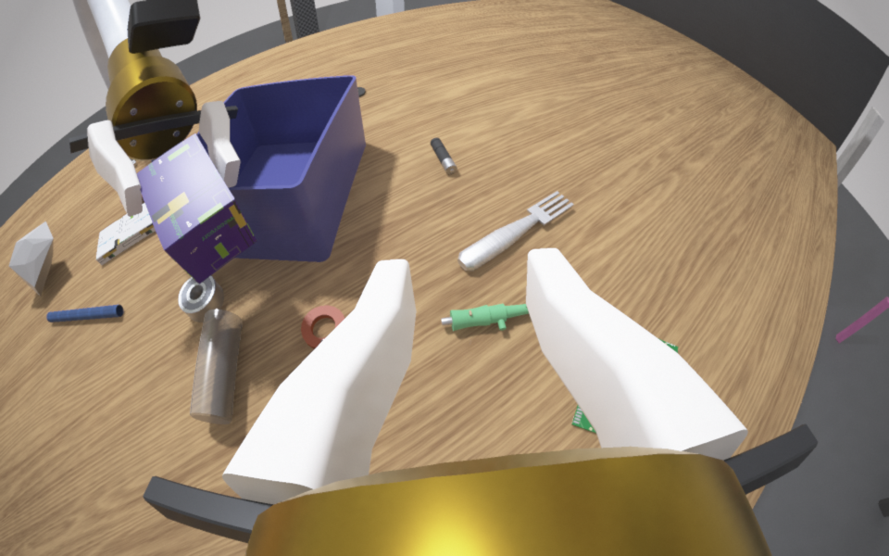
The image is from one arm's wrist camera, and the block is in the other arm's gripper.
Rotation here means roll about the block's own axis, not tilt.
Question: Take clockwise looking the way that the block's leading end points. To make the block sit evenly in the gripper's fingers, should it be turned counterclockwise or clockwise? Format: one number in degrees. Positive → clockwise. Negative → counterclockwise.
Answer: -27
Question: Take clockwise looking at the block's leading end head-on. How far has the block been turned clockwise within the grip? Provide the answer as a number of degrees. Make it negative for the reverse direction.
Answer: -27
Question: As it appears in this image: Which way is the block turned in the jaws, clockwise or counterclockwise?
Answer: counterclockwise
